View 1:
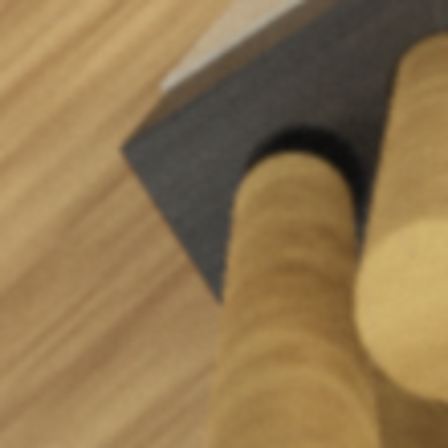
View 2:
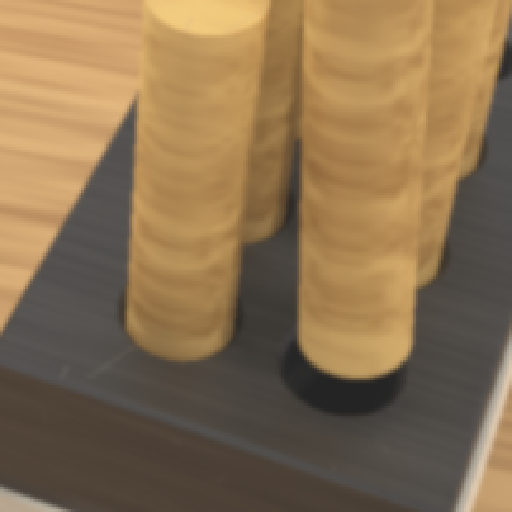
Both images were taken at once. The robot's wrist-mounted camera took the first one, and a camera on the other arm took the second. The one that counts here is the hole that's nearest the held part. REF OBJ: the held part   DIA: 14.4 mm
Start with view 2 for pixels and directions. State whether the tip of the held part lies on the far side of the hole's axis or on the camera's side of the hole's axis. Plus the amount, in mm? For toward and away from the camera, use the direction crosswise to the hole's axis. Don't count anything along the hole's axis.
0.1 mm to the camera's side

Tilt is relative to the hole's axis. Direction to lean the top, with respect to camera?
Toward the camera.

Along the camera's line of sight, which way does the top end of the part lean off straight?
Away from the camera
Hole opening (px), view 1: x=306, y=189
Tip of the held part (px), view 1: x=293, y=212
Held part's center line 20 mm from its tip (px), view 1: x=293, y=288
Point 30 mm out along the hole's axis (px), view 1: x=268, y=298
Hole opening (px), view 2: x=341, y=364
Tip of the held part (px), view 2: x=354, y=337
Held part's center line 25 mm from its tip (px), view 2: x=360, y=188
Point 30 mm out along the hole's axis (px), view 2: x=369, y=208
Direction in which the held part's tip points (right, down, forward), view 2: [0.06, 0.80, 0.59]
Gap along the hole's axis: 6.0 mm
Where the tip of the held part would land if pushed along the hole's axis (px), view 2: x=349, y=366
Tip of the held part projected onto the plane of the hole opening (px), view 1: x=300, y=193
